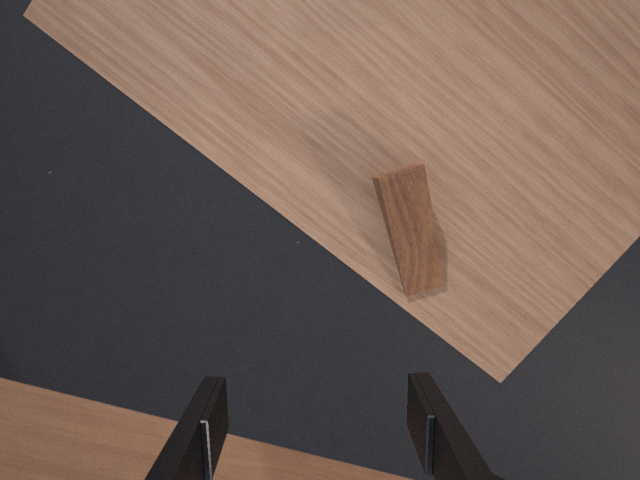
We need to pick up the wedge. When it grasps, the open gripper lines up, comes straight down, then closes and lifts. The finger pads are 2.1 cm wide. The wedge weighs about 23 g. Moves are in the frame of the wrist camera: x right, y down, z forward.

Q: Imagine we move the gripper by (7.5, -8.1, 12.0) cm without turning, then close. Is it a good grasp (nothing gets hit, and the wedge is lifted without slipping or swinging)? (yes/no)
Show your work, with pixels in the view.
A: Open fingertips: (382, 206) and (480, 204)
Their height above the table: 0.4 cm
Way in: a finger hits the wedge at (381, 193).
Answer: no

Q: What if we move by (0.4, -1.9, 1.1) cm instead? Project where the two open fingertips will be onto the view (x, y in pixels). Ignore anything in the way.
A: (244, 340) and (411, 337)

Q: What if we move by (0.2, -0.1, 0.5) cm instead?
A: (236, 395) and (409, 391)

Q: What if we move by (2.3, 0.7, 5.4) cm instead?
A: (300, 371) and (430, 369)

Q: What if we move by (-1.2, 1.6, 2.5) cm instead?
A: (213, 415) and (367, 412)

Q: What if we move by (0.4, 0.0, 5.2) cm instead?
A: (260, 359) and (391, 356)

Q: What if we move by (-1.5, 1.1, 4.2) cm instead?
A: (216, 389) and (356, 386)

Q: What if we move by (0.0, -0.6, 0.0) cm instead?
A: (227, 385) and (407, 382)

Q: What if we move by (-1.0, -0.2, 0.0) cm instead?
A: (201, 396) and (380, 392)
